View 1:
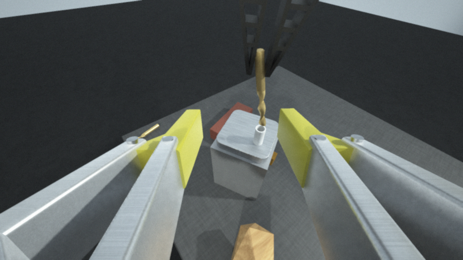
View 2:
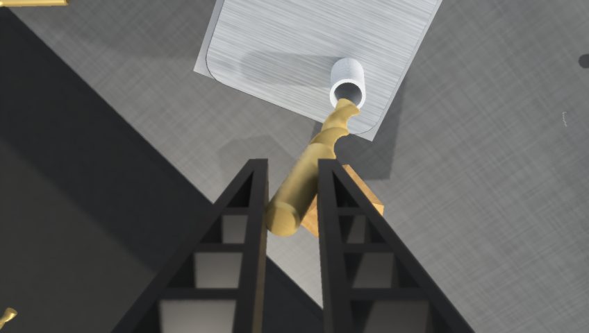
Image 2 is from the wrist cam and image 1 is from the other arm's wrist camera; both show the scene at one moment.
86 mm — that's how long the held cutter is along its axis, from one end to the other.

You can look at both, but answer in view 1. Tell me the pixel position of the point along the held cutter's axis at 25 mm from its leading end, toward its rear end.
(261, 107)
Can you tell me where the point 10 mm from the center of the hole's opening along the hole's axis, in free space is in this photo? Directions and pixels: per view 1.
(262, 122)
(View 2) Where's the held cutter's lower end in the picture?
(349, 106)
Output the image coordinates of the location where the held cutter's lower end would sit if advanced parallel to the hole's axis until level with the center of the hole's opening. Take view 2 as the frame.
(349, 98)
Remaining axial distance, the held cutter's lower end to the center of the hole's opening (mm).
8.1 mm
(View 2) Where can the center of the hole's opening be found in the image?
(347, 96)
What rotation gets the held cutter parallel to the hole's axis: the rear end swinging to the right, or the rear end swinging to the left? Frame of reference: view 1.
right
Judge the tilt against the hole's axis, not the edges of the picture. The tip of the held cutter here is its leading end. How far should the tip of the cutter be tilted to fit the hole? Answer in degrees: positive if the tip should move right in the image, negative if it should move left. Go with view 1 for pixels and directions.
-11.0°
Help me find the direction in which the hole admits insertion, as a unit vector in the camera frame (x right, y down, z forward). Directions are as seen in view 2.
[0.07, -0.43, 0.90]
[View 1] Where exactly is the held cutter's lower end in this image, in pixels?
(262, 124)
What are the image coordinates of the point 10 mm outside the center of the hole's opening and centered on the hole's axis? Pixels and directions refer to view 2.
(347, 105)
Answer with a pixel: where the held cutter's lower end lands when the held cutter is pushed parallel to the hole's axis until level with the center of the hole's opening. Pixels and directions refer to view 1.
(261, 129)
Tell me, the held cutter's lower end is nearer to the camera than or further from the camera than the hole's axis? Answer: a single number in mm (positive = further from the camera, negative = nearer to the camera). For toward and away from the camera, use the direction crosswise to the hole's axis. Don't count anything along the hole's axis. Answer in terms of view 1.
-0.8
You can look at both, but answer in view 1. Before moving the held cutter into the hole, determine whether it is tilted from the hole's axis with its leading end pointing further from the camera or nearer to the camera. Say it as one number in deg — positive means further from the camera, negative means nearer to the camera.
-0.5
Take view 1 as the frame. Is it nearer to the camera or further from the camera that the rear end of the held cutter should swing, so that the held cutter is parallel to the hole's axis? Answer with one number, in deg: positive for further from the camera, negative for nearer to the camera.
-0.5
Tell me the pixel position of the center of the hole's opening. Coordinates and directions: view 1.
(260, 128)
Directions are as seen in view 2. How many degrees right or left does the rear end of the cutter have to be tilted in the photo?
10.4° right.
